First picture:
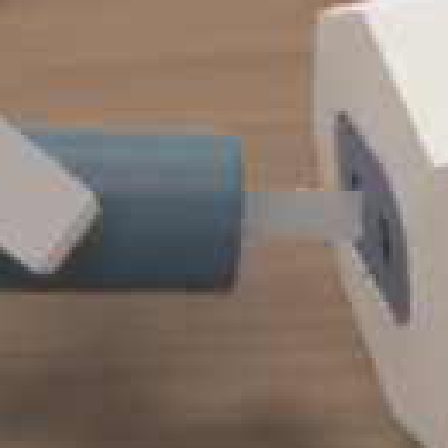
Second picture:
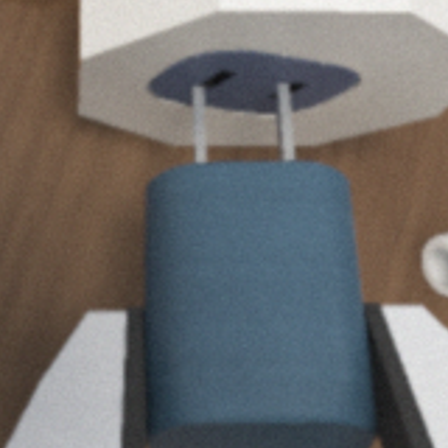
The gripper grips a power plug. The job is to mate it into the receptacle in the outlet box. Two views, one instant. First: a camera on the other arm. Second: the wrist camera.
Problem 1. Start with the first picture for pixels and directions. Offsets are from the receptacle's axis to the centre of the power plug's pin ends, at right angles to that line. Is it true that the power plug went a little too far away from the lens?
Yes
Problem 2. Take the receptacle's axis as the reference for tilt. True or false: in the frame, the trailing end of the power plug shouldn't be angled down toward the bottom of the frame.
False
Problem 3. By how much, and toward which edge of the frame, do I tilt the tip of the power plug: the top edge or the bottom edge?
14° toward the top edge
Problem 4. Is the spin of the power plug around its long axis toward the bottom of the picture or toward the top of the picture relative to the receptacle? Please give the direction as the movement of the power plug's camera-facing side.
Up
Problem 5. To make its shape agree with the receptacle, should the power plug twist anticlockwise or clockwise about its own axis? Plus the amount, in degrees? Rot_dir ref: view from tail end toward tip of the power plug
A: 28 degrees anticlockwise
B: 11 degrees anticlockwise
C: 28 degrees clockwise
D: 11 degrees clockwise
C
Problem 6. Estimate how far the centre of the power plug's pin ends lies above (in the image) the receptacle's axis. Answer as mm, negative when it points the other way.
+1
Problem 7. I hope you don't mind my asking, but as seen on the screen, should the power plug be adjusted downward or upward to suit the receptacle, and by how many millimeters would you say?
Downward, 1 mm
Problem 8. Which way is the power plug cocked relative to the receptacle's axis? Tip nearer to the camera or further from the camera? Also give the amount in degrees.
1 degree further
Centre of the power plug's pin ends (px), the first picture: (352, 213)
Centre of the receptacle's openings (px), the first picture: (370, 217)
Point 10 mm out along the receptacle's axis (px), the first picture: (300, 234)
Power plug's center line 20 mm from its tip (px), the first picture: (209, 210)
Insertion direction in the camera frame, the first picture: [0.94, -0.24, 0.26]
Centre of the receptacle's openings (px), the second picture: (252, 85)
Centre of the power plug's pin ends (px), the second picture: (239, 94)
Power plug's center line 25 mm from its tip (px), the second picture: (248, 242)
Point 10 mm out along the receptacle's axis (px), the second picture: (255, 147)
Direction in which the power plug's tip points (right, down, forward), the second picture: [0.01, -0.87, 0.50]
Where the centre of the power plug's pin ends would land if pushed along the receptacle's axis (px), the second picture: (239, 83)
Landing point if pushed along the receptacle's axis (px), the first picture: (365, 210)
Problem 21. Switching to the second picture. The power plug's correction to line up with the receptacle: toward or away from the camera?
Away
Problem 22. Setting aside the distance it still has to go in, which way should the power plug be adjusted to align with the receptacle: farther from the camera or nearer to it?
Farther
